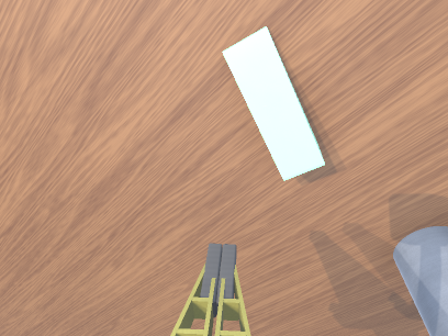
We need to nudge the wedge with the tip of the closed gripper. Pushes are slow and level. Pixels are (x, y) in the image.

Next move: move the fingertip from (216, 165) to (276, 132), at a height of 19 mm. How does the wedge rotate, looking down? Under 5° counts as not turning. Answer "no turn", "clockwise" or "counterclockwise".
no turn

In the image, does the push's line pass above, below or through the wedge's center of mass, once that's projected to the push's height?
Through it

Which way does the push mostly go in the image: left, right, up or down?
right
